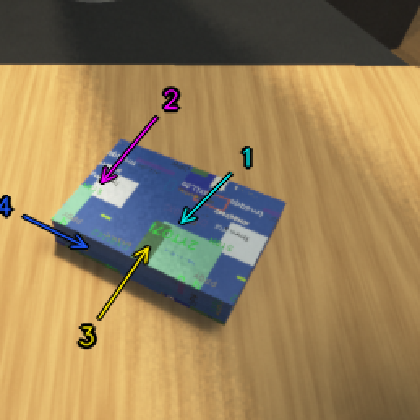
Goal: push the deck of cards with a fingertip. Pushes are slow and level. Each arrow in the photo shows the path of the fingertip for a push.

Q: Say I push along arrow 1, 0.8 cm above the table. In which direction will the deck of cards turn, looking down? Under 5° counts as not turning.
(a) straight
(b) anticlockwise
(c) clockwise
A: c
